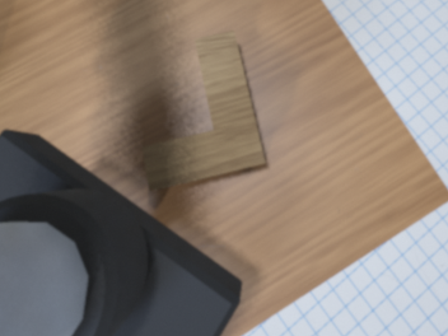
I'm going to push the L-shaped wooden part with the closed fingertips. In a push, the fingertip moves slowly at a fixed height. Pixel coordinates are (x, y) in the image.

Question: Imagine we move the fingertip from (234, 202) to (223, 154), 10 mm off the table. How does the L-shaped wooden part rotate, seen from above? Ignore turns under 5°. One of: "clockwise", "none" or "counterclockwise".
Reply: none
